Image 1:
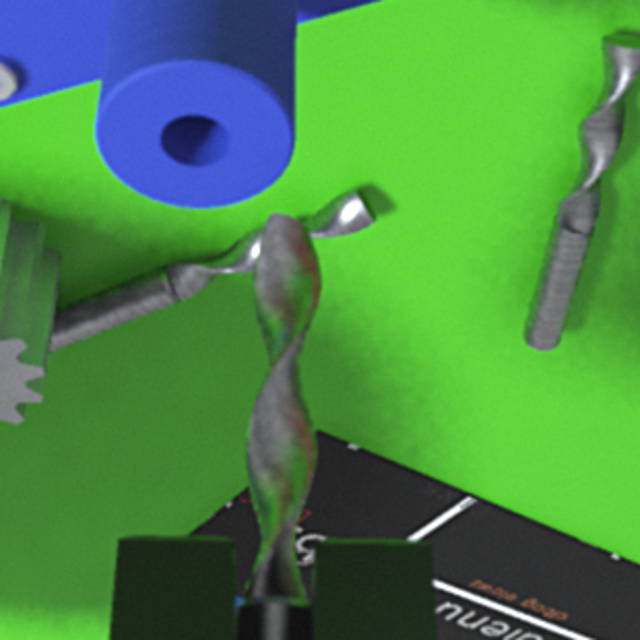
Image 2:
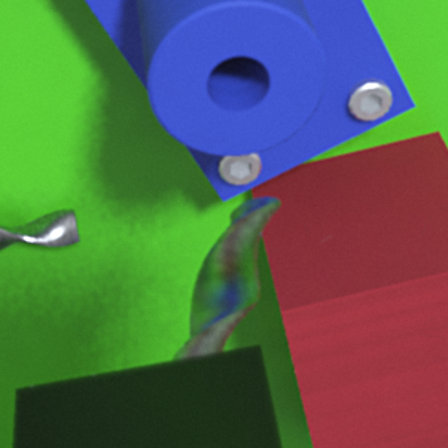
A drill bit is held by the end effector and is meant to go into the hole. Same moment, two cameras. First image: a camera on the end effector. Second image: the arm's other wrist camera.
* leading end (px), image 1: (289, 225)
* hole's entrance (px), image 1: (195, 141)
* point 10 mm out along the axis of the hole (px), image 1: (189, 218)
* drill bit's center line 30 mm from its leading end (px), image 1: (277, 561)
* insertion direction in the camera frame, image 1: [0.02, -0.77, 0.63]
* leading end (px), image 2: (255, 210)
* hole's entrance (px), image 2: (238, 84)
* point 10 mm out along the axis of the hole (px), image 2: (252, 137)
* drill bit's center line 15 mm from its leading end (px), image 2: (218, 314)
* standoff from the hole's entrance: 10 mm
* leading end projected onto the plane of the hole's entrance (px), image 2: (241, 154)
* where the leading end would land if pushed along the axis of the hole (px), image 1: (290, 148)
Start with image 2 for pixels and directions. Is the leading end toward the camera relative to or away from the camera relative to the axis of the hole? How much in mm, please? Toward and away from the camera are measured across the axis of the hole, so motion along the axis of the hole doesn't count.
away, 9 mm
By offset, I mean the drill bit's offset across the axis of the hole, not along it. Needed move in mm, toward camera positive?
9 mm
